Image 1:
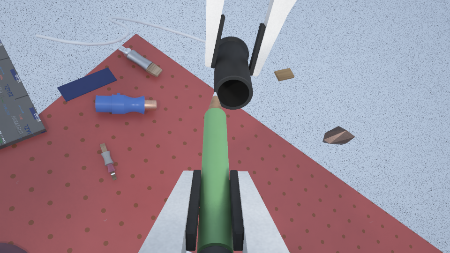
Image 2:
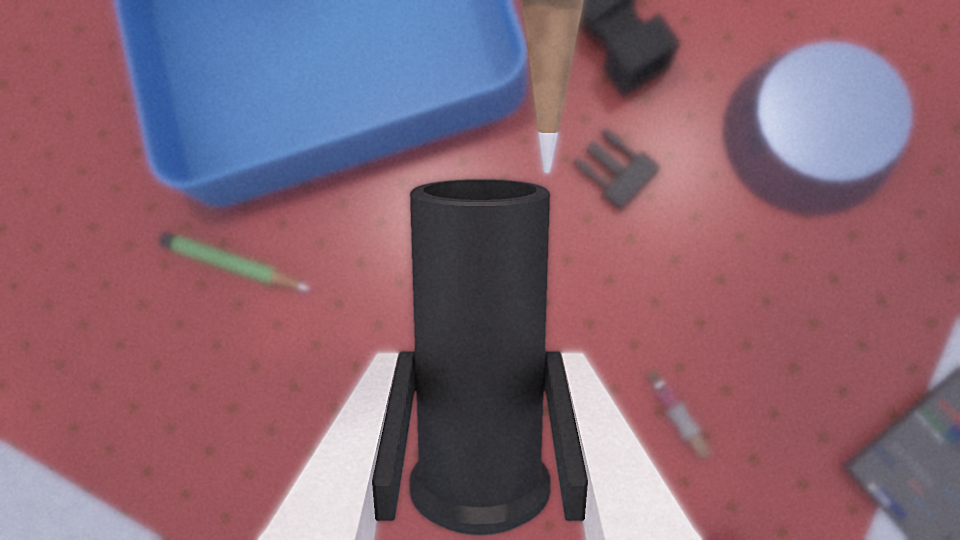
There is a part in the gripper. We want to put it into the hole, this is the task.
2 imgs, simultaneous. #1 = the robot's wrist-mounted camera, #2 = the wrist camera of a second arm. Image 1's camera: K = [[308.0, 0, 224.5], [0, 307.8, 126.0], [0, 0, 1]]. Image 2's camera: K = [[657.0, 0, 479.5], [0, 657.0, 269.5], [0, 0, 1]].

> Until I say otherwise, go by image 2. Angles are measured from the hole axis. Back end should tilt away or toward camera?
away
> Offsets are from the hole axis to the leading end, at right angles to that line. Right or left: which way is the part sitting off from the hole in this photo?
right
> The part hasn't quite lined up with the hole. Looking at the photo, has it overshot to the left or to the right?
It has overshot to the right.
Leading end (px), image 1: (215, 92)
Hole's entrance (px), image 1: (233, 93)
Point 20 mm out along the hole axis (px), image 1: (235, 117)
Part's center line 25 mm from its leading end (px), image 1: (215, 121)
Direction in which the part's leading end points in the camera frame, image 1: [-0.03, -0.56, 0.83]
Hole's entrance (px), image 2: (479, 189)
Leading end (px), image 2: (546, 172)
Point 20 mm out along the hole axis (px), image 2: (479, 31)
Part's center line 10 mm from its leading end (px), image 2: (549, 95)
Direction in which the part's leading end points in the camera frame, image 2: [0.00, 0.94, 0.34]
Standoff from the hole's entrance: 2.2 mm
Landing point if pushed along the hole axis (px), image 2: (546, 189)
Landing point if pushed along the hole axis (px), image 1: (215, 90)
